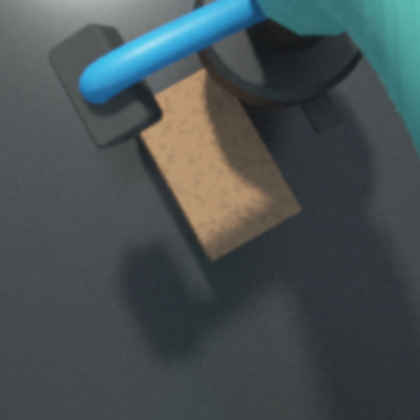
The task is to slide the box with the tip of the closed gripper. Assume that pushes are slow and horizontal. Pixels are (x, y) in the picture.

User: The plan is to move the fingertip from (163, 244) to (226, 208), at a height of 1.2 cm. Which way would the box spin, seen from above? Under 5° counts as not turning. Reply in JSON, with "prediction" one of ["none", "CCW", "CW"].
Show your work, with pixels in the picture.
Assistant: In the picture, it goes mostly right.
The center of mass is at (211, 162).
The push's line passes below the center of mass.
Pushing right, below the center of mass, turns it counterclockwise.
Answer: {"prediction": "CCW"}
